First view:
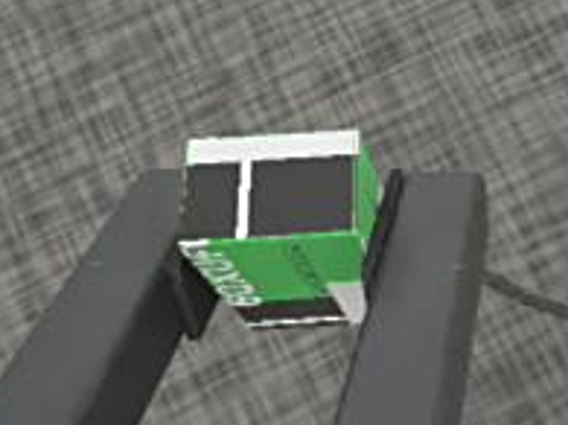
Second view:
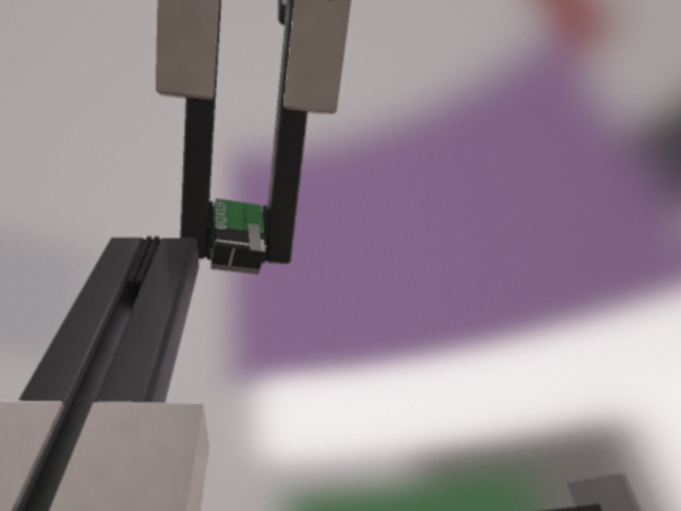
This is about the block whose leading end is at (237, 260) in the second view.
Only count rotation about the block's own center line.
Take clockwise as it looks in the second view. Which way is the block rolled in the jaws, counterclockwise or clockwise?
clockwise
